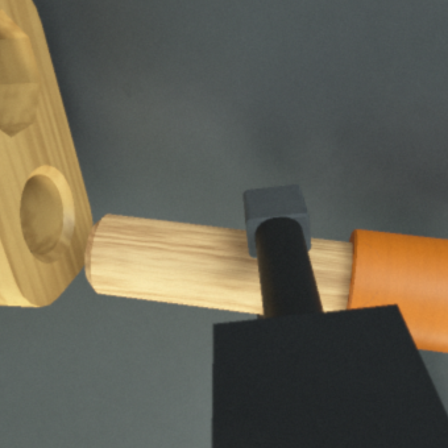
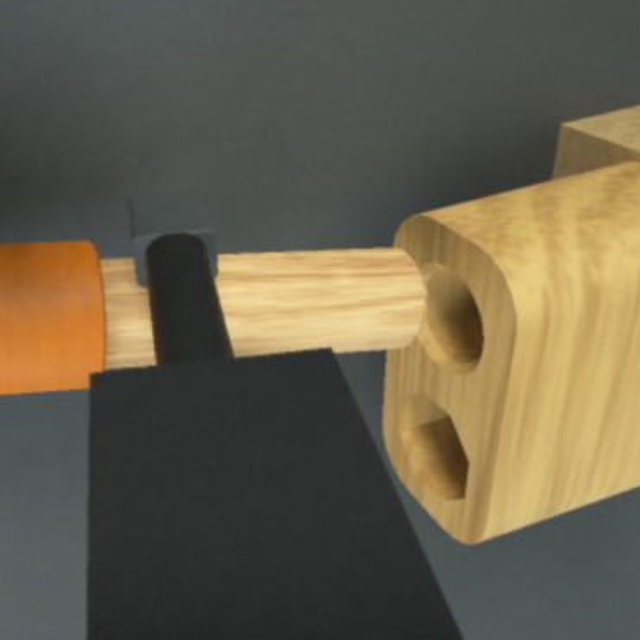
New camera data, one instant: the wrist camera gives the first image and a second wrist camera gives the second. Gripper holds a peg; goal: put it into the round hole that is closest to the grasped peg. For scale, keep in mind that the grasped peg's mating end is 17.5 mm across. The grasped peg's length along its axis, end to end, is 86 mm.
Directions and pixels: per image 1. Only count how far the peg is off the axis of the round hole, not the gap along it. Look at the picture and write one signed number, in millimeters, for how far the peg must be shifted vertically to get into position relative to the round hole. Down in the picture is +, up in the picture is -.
-8.2 mm
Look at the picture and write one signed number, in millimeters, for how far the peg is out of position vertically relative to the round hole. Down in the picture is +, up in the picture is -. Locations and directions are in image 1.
+8.2 mm
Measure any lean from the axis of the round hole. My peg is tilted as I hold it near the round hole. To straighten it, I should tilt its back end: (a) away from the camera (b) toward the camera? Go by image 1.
b
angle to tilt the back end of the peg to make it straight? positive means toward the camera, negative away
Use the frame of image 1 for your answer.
+10°
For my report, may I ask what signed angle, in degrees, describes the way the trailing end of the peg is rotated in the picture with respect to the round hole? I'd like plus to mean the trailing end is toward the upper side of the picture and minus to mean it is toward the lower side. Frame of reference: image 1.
-6°
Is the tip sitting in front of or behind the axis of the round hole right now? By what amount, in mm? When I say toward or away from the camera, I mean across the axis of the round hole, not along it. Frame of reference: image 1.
2.4 mm behind
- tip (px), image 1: x=95, y=252
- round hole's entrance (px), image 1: x=49, y=214
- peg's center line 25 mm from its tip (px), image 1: x=207, y=266
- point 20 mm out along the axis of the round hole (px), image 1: x=133, y=215
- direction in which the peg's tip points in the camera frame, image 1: [-0.99, -0.12, 0.08]
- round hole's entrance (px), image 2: x=444, y=318
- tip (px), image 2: x=405, y=297
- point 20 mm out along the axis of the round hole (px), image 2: x=347, y=346
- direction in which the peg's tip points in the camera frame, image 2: [0.98, -0.05, 0.20]
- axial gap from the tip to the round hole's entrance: 10.0 mm
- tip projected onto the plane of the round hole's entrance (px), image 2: x=455, y=284
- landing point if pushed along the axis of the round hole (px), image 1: x=55, y=251
